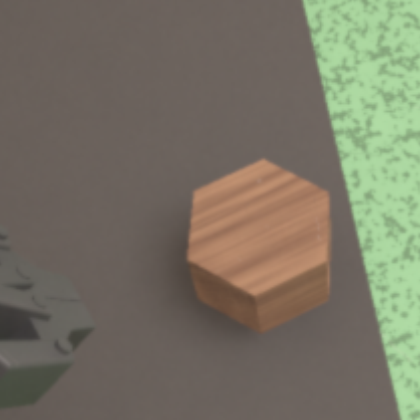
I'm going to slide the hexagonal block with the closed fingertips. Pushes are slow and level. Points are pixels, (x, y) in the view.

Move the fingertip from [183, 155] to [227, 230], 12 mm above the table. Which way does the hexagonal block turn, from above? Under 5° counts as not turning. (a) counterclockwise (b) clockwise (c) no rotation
a
